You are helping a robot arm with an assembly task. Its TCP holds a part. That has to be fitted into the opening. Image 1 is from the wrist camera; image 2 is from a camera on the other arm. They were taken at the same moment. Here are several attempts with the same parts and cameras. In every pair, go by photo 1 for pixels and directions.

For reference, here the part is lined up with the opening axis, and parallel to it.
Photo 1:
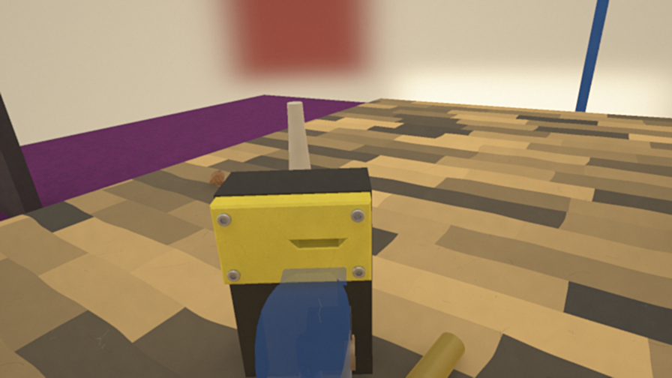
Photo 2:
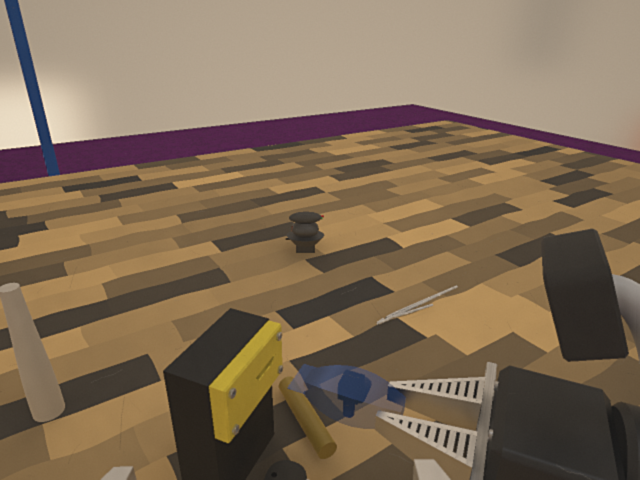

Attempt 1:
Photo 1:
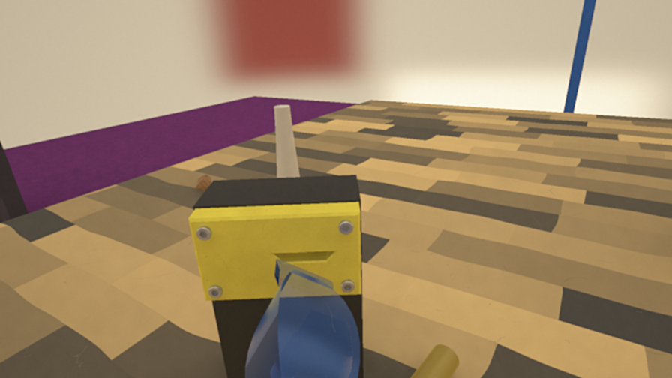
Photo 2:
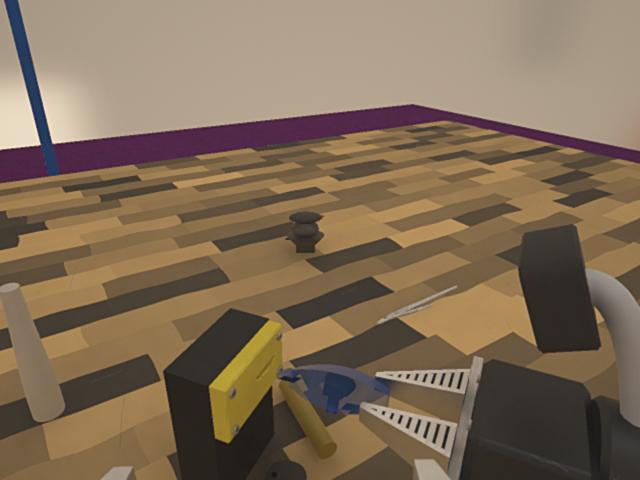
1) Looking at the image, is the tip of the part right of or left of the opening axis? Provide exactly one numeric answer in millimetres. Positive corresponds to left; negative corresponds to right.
0
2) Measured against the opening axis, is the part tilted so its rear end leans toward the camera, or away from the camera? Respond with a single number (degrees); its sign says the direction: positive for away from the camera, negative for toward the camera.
-1
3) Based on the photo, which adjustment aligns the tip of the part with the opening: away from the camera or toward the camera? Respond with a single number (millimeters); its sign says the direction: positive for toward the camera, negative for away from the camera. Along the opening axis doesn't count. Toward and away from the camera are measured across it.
0
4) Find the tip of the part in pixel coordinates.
[303, 273]

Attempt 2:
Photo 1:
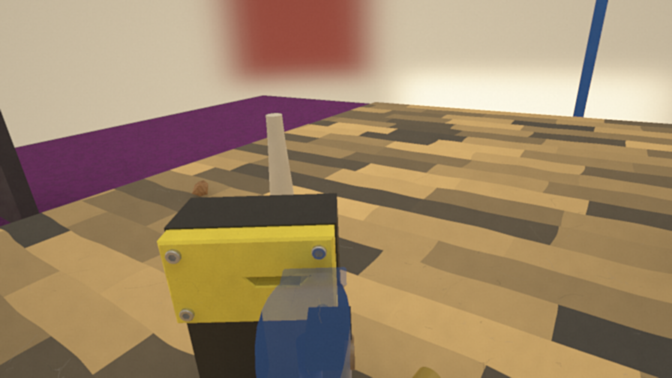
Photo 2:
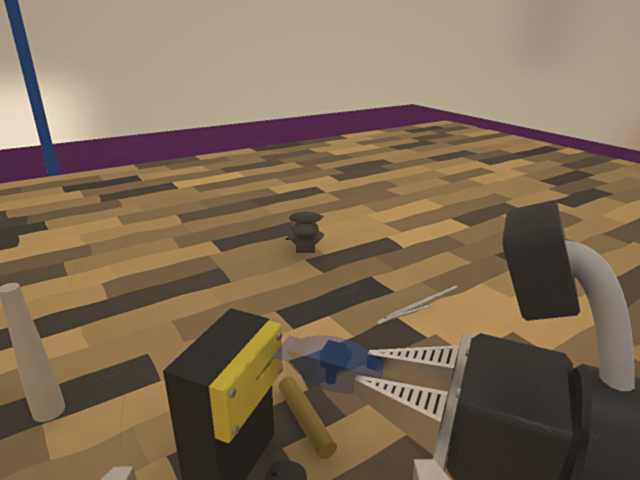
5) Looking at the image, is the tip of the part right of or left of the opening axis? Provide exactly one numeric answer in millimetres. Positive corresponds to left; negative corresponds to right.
-13
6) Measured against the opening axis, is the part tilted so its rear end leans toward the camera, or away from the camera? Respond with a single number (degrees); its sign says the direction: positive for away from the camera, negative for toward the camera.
0
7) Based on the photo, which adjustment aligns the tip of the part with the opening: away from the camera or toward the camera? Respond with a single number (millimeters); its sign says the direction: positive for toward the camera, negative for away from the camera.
-9
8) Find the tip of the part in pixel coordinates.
[315, 271]

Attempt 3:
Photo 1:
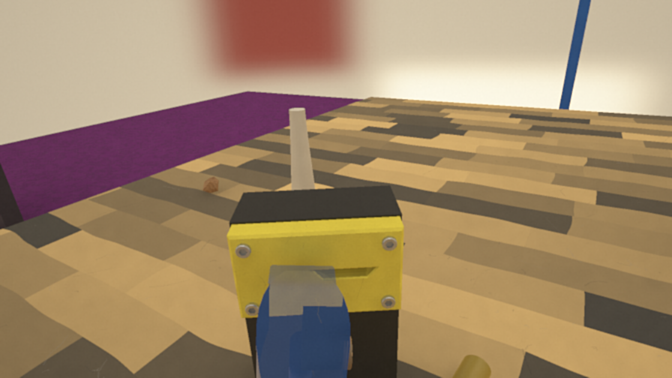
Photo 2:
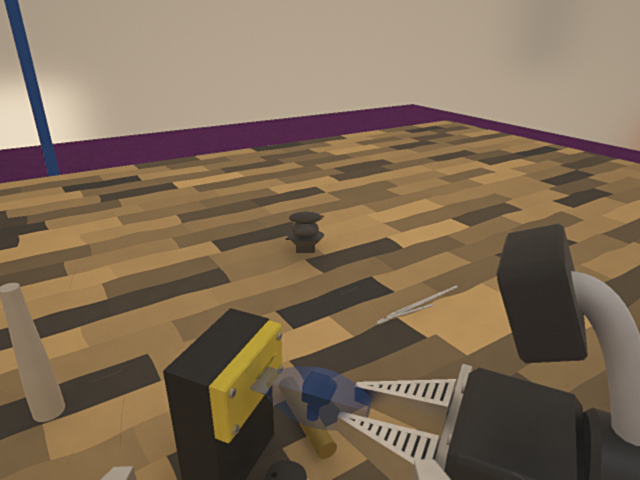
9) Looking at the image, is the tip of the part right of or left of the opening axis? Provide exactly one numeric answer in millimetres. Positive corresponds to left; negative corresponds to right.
16
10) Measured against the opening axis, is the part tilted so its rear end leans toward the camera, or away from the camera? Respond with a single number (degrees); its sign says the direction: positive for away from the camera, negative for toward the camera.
1
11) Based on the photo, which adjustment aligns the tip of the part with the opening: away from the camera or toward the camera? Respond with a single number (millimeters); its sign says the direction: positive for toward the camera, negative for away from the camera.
-5
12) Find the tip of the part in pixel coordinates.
[302, 269]

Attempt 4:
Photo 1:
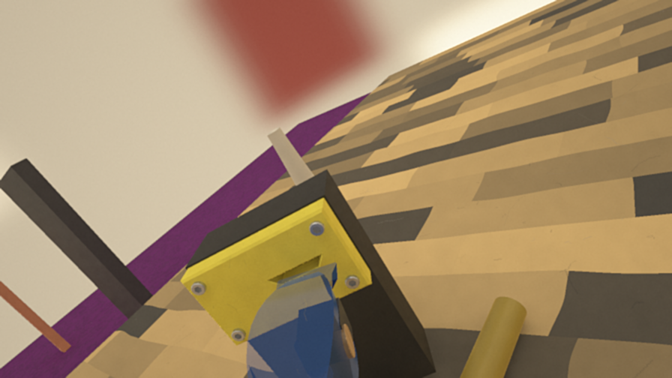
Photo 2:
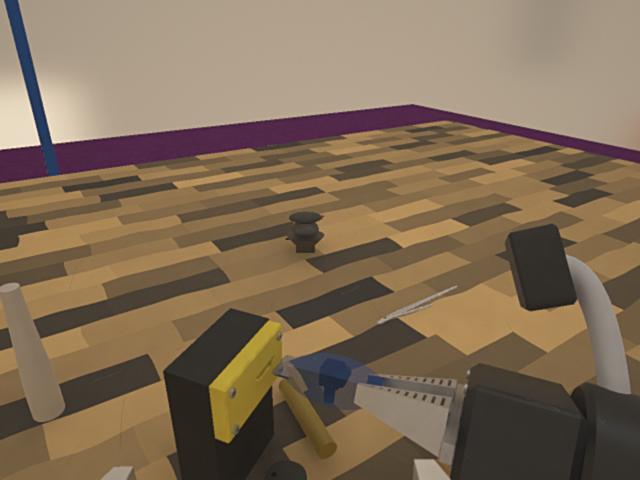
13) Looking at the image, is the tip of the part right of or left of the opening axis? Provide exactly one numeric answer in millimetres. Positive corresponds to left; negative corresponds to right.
-4
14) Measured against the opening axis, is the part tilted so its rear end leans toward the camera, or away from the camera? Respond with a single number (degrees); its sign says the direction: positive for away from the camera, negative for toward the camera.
-2
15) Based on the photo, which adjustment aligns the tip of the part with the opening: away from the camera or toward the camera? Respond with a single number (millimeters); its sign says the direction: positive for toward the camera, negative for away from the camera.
-3
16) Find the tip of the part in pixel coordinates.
[308, 275]
